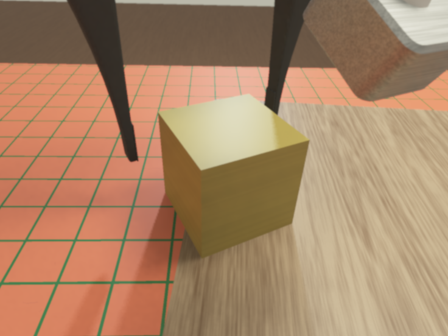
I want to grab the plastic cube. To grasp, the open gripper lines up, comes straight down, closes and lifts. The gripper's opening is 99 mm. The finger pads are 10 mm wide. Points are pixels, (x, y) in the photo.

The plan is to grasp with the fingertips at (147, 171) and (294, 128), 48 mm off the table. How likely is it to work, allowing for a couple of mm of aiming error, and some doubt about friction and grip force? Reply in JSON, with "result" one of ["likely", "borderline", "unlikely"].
{"result": "likely"}
